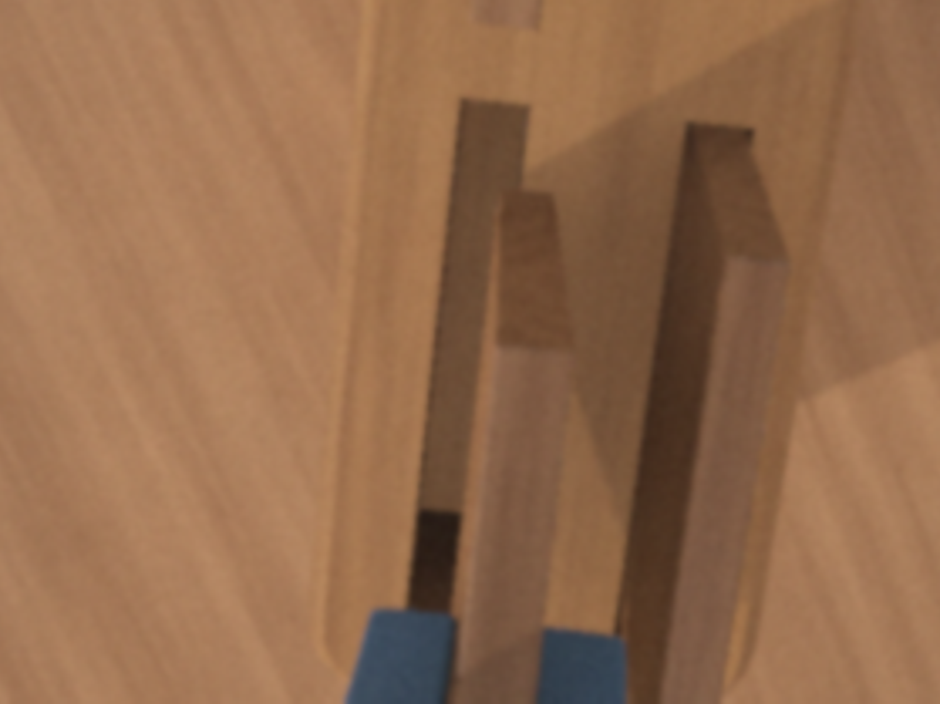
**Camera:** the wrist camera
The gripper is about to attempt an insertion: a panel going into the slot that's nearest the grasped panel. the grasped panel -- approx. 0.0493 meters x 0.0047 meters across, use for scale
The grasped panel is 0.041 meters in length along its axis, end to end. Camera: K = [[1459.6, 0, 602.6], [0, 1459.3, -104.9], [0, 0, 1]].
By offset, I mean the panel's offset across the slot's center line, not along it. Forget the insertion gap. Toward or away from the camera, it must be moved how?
Toward the camera

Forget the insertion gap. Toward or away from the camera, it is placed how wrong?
Too far away from the camera

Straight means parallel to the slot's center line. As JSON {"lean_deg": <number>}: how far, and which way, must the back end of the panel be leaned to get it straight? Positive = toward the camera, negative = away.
{"lean_deg": -10}

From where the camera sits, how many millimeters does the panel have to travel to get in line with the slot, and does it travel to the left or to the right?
3 mm, to the left

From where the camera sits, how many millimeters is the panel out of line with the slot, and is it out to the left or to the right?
3 mm, to the right
